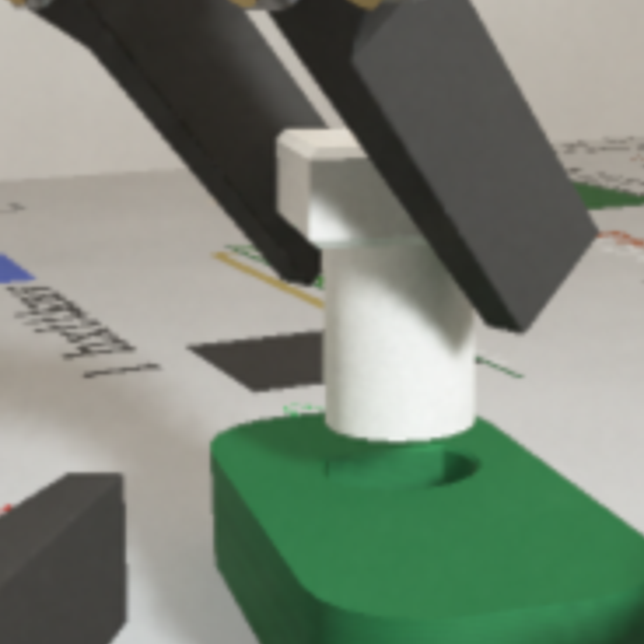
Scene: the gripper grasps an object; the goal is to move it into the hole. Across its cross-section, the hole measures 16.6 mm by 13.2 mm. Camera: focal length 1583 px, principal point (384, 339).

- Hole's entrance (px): (399, 463)
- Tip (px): (399, 419)
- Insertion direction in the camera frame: [0.02, 0.97, 0.23]
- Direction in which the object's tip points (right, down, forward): [0.01, 0.98, 0.21]
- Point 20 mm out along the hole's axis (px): (396, 282)
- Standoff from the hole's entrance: 5.8 mm
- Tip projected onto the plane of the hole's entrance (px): (400, 471)
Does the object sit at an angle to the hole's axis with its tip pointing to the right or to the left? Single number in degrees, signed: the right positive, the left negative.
-1
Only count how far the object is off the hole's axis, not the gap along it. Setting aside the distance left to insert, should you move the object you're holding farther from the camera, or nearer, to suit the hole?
Farther
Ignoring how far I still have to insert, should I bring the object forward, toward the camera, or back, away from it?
I should bring it back.
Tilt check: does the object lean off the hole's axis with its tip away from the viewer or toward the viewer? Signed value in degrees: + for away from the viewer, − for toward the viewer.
-1
